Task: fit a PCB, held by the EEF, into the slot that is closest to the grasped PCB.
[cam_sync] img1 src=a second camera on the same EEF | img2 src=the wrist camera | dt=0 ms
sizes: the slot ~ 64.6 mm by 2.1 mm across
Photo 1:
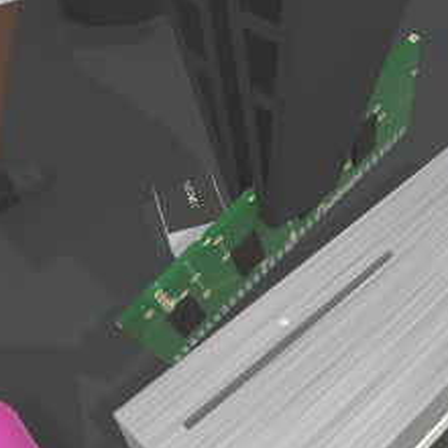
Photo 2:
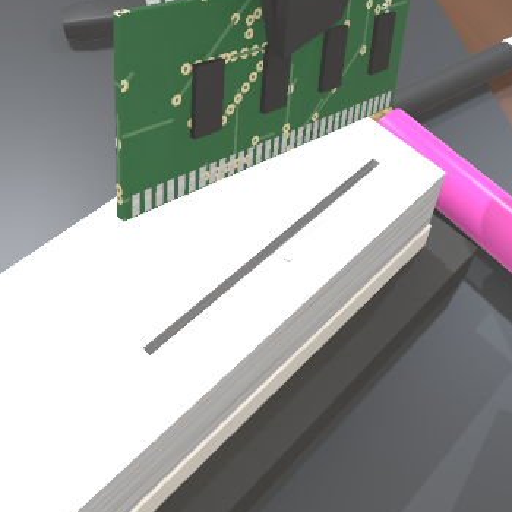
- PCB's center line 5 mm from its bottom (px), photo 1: (290, 230)
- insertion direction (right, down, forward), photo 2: [-0.04, 0.70, 0.71]
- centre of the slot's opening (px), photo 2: (275, 244)
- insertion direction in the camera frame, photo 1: [0.04, 0.65, 0.76]

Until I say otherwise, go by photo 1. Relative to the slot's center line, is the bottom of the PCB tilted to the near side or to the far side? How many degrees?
far side, 21°

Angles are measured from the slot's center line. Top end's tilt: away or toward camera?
toward
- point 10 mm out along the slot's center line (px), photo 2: (276, 217)
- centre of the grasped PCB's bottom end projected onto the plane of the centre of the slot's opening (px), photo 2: (275, 245)

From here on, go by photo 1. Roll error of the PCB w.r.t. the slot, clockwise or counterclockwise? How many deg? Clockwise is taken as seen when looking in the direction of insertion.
0°
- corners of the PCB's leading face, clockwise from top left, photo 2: (124, 215), (382, 105), (389, 108), (130, 220)
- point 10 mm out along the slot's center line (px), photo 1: (296, 306)
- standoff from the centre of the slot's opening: 30 mm
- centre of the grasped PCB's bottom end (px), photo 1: (292, 240)
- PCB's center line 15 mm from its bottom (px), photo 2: (287, 72)
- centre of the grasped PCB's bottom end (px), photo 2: (279, 152)
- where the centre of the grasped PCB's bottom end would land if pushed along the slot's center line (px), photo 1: (296, 332)
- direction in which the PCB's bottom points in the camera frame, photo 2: [-0.09, 0.91, 0.40]
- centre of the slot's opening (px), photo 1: (297, 333)

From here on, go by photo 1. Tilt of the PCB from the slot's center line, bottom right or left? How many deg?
right, 3°

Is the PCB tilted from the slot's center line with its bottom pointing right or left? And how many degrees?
right, 3°
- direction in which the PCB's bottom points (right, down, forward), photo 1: [0.09, 0.32, 0.94]

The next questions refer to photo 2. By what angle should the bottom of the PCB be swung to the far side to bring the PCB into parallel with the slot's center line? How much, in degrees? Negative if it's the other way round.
21
